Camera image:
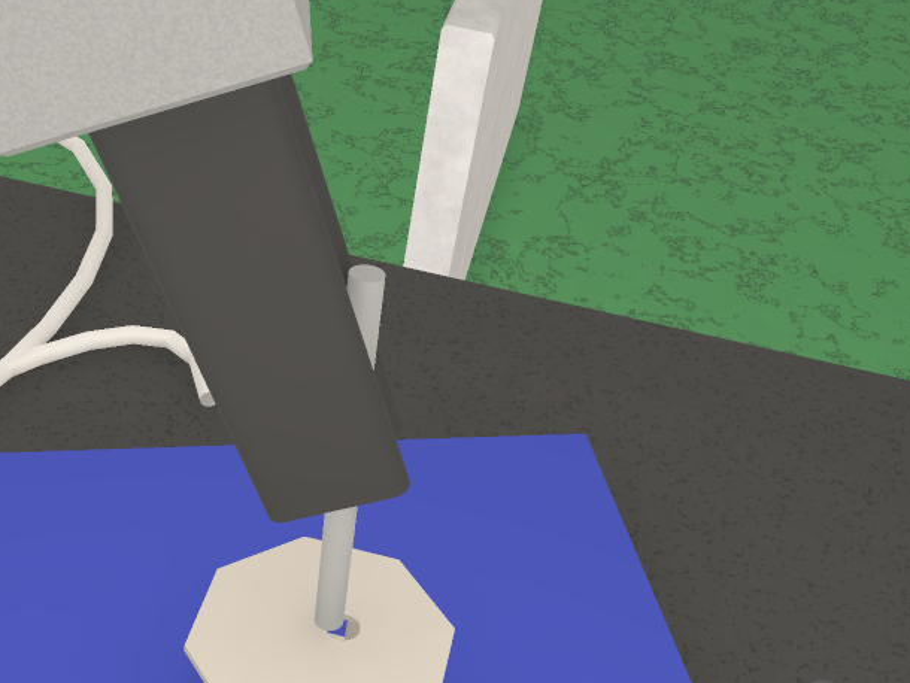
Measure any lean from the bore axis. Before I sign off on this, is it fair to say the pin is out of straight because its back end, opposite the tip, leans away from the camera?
Yes
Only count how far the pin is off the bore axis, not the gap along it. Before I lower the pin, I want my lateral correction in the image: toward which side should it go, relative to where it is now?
The right.
